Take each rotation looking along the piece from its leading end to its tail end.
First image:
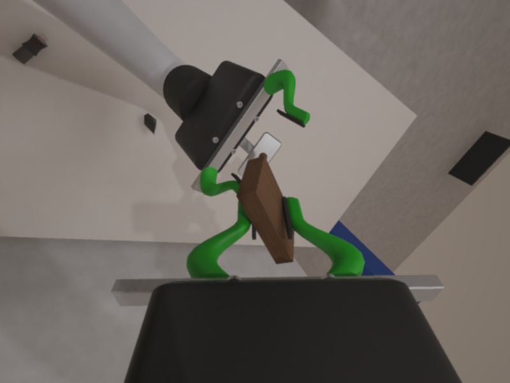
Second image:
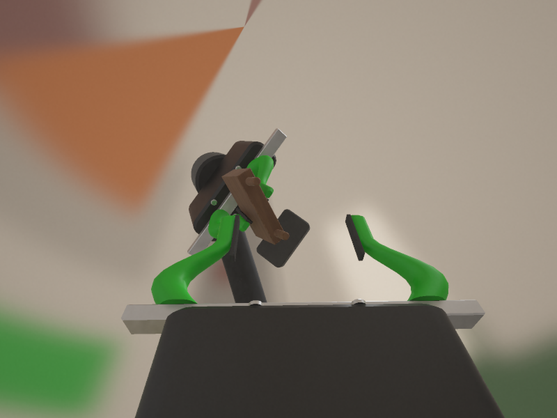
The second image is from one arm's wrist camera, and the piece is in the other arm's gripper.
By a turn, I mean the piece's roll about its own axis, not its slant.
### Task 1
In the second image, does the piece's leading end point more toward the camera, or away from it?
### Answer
Toward

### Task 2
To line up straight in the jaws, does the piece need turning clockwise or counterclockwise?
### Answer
Counterclockwise

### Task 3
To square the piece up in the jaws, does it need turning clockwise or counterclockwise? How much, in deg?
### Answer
Counterclockwise, 25°
